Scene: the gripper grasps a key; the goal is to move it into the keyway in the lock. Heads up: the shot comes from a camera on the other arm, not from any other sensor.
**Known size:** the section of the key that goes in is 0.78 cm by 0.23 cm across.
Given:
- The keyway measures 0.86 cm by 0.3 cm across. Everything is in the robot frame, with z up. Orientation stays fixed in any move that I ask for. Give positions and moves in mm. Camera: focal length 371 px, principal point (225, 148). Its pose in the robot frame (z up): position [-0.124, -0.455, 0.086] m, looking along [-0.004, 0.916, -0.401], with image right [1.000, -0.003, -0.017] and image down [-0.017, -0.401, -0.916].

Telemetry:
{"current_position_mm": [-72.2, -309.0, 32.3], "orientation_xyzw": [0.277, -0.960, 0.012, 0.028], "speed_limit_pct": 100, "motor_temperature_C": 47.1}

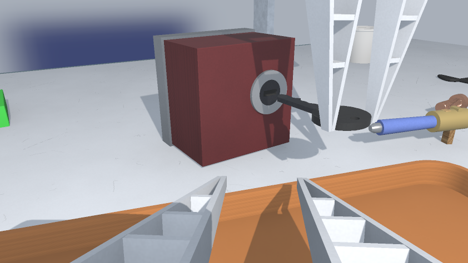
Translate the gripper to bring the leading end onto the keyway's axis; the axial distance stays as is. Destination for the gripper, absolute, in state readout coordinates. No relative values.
[-72.2, -309.0, 32.6]
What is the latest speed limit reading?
100%
